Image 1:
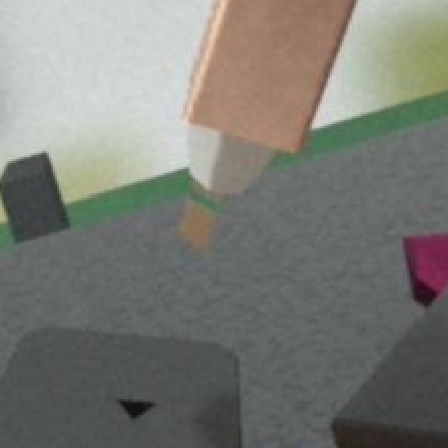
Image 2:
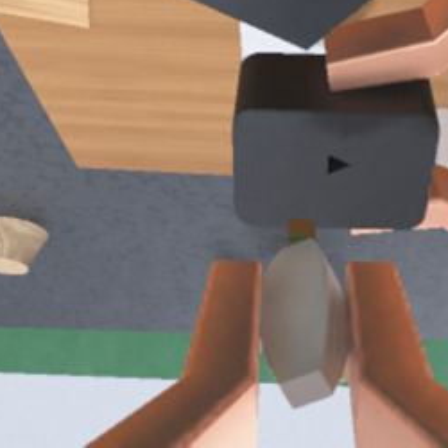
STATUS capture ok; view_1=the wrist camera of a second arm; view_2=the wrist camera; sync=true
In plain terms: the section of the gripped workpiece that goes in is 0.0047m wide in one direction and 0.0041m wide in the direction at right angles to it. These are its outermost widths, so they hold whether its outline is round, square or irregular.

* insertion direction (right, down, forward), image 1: [-0.03, 0.95, 0.30]

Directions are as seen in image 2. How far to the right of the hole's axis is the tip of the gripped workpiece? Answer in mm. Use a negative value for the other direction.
-6.9

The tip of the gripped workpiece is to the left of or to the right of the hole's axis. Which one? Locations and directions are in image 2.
left
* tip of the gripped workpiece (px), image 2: [300, 224]

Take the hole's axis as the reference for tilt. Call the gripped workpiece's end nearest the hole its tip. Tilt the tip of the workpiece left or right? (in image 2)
Right

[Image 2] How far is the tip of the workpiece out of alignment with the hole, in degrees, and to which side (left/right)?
2 degrees, left
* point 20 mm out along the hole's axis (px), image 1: [142, 270]
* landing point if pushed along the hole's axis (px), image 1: [186, 385]
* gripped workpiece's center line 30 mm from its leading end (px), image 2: [305, 354]

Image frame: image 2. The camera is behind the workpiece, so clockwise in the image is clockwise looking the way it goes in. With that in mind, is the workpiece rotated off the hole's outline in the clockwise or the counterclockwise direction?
It's rotated off in the counterclockwise direction.
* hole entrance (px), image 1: [135, 407]

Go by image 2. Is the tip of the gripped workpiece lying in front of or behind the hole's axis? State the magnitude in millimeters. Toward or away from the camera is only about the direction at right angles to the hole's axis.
in front, 6.9 mm

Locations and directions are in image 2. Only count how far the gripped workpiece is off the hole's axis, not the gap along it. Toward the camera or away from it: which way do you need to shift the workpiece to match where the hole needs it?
Away
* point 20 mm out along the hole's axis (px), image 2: [338, 241]
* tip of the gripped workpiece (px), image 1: [196, 239]
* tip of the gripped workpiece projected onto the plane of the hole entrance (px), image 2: [302, 140]
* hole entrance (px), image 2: [335, 164]
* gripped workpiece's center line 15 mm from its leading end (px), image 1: [230, 135]

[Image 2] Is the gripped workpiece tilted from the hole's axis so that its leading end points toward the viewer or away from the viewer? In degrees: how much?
away, 13 degrees

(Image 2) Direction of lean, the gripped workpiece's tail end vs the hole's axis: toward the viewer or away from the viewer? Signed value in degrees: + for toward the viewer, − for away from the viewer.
13
